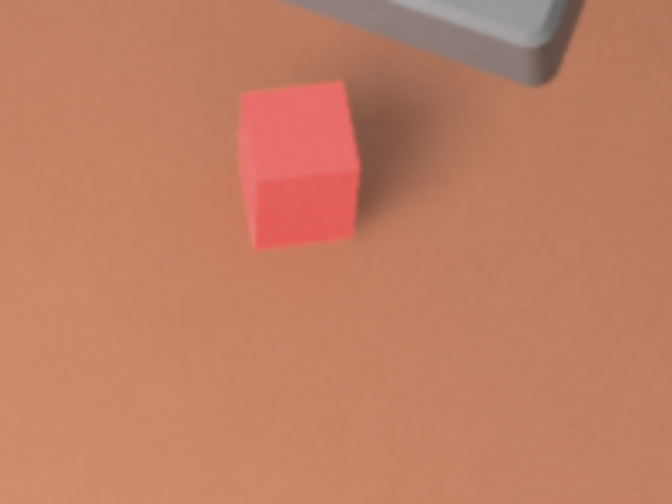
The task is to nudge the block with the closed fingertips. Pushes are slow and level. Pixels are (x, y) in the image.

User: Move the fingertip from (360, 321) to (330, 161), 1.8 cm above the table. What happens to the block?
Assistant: It slides, and turns counterclockwise by about 25° (seen from above).

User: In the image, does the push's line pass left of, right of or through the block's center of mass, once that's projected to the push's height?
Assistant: Right of it

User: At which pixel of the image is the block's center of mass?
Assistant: (297, 167)
